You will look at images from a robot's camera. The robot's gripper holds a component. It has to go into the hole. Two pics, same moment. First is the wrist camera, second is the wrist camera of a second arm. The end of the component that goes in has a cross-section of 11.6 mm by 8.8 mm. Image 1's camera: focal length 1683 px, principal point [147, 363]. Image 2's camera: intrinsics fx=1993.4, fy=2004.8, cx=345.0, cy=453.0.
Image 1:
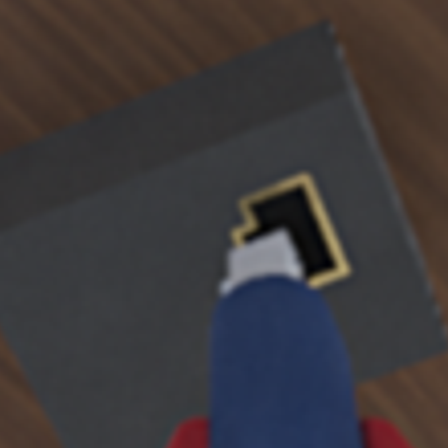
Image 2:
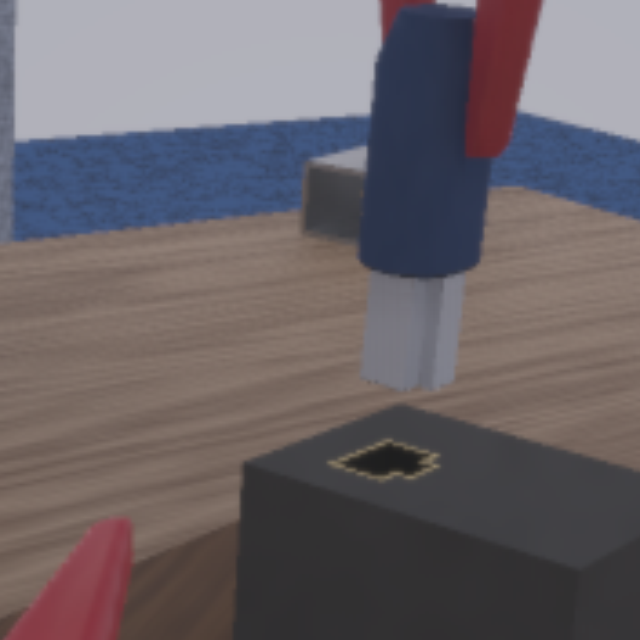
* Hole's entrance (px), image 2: [384, 460]
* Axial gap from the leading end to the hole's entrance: 12.1 mm
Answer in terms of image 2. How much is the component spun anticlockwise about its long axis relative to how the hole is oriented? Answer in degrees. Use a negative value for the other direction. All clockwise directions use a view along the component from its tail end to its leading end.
0
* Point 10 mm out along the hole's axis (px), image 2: [390, 387]
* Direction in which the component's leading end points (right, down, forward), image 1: [0.04, -0.47, 0.88]
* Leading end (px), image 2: [406, 376]
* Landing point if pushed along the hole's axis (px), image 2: [399, 466]
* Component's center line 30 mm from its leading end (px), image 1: [285, 416]
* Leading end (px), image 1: [276, 284]
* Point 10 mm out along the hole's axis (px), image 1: [299, 271]
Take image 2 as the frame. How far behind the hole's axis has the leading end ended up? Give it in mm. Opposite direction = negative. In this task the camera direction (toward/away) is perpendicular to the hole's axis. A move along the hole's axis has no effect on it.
-1.9
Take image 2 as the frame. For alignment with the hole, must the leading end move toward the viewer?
No
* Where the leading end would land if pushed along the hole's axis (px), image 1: [270, 241]
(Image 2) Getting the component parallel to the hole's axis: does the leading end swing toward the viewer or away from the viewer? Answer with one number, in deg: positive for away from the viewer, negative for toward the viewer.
-1
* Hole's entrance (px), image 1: [294, 236]
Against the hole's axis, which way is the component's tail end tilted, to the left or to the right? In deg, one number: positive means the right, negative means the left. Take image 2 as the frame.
1
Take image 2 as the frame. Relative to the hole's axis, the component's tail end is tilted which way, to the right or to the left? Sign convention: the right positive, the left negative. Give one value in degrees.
1
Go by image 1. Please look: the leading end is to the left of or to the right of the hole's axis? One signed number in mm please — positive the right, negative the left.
-2.8
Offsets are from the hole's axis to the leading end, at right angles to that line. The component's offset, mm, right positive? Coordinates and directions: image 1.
-2.8 mm
